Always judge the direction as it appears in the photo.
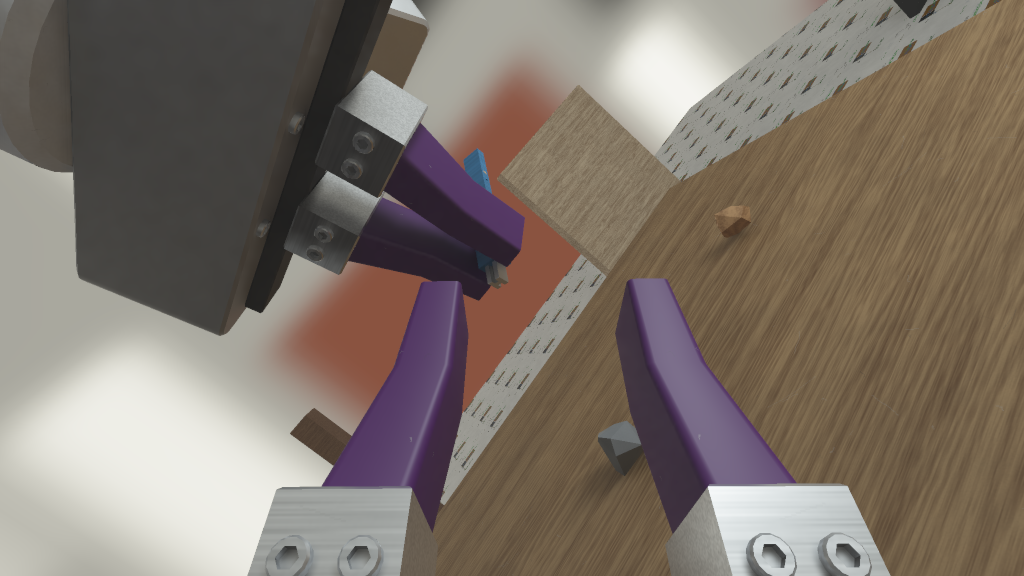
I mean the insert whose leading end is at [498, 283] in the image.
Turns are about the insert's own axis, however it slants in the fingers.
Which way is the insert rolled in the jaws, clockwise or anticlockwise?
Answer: clockwise
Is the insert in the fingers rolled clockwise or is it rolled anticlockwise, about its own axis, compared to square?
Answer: clockwise
